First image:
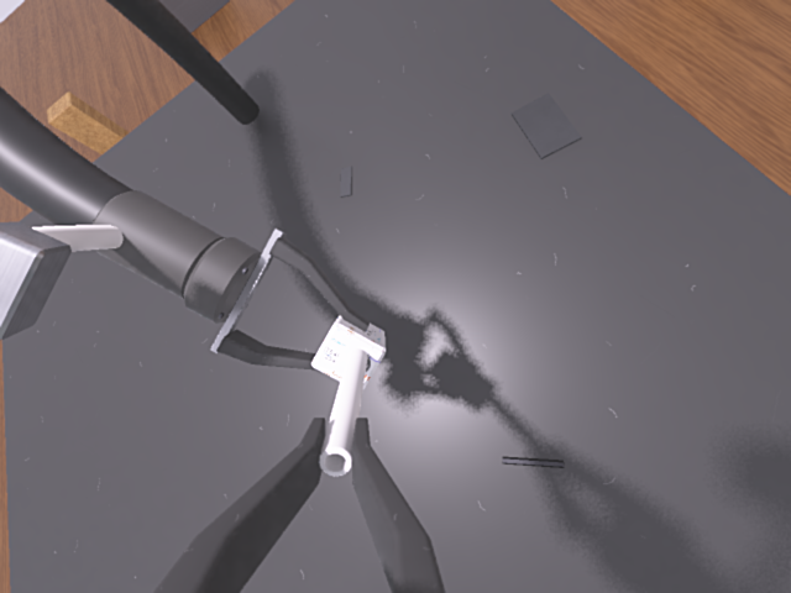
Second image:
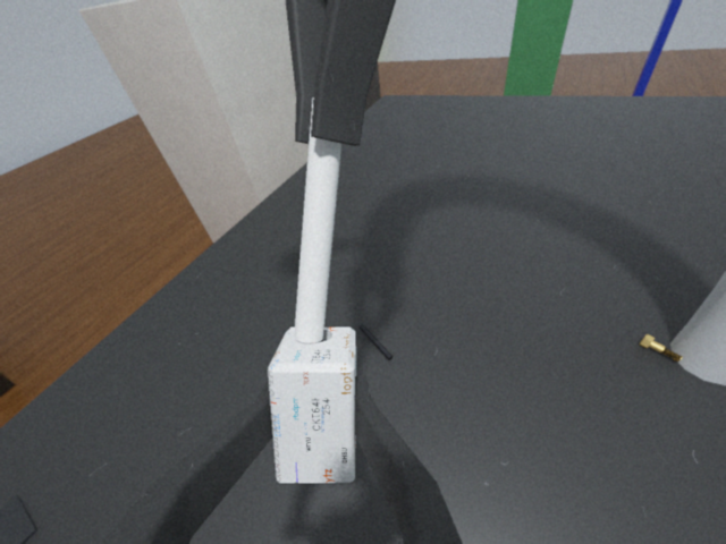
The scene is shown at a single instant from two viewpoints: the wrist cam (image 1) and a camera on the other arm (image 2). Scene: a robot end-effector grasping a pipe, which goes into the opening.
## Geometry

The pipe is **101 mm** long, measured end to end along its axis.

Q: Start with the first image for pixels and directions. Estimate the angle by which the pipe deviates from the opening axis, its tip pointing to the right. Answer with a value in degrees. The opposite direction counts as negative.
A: 0

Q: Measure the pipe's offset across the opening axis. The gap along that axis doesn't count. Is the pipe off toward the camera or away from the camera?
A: toward the camera

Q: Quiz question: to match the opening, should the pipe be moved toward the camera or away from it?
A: Away from it

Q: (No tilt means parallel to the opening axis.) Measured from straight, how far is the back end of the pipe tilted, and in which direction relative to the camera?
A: 7°, away from the camera

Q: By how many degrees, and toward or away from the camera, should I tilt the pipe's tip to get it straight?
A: 7 degrees, away from the camera.

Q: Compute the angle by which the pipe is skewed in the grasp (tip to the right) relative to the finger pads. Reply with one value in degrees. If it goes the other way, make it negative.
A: 0

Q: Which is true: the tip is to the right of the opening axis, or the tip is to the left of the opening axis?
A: left

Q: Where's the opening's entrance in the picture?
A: [359, 363]

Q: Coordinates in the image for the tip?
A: [357, 357]

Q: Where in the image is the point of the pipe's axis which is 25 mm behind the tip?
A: [354, 374]

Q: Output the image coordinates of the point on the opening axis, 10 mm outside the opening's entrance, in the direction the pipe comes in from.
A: [358, 368]

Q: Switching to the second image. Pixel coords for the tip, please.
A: [308, 336]

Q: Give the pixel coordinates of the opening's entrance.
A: [316, 335]

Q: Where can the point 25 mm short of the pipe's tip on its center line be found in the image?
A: [313, 284]

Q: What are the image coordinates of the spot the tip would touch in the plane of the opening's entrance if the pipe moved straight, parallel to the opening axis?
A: [308, 338]

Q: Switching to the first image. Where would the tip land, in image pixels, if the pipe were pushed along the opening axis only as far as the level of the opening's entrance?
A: [357, 357]
